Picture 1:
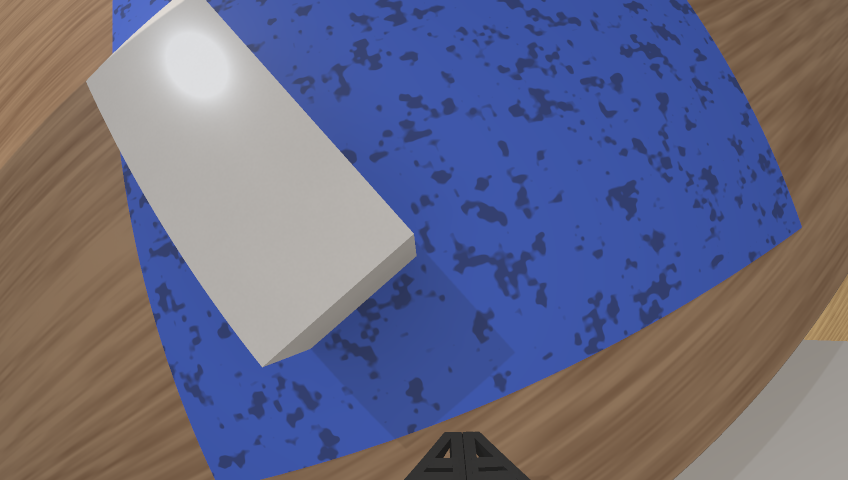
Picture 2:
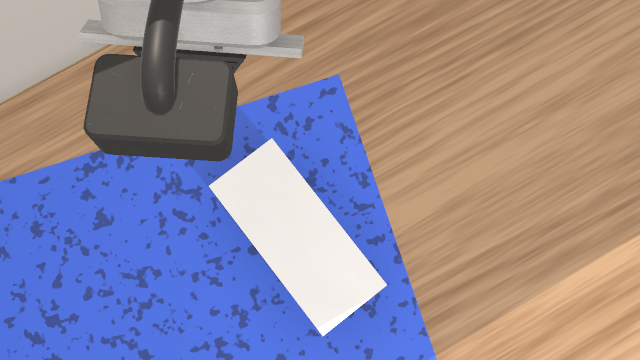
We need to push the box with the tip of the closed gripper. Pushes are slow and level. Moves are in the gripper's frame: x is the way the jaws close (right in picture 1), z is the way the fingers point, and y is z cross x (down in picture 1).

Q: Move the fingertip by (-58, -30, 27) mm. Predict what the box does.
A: It slides, and turns clockwise by about 15° (seen from above).
